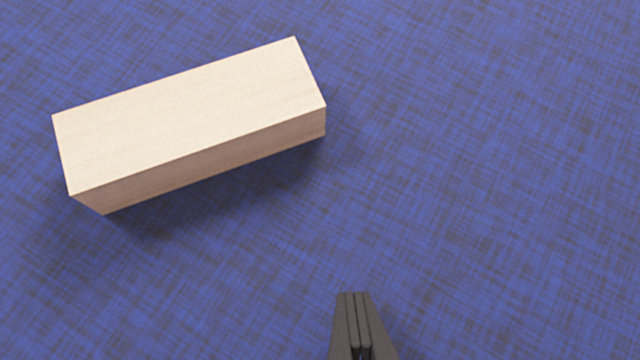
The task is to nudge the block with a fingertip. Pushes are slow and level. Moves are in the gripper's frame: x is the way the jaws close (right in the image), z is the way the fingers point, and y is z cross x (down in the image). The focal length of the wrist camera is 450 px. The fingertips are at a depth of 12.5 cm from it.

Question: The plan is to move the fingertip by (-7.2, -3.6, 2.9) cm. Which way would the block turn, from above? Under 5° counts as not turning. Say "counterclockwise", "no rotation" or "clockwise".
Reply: clockwise

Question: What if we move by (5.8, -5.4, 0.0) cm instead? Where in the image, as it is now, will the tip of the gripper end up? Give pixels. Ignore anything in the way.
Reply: (600, 100)

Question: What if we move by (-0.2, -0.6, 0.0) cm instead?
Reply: (346, 278)

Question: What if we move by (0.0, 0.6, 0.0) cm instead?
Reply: (352, 317)
